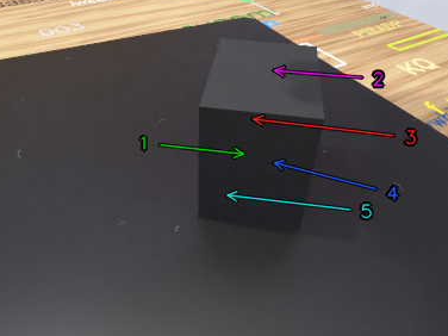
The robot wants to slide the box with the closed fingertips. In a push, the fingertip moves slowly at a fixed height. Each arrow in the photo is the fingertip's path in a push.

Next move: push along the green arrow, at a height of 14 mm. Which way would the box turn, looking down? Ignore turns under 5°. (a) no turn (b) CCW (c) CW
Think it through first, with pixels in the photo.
The push goes from [159, 144] to [243, 154].
In the photo, it goes mostly right.
The center of mass is at [258, 130]. Projected to the push's height, it's at [255, 155].
The push's line passes through the center of mass.
Pushing right, through the center of mass, slides it with almost no turn.
Answer: a
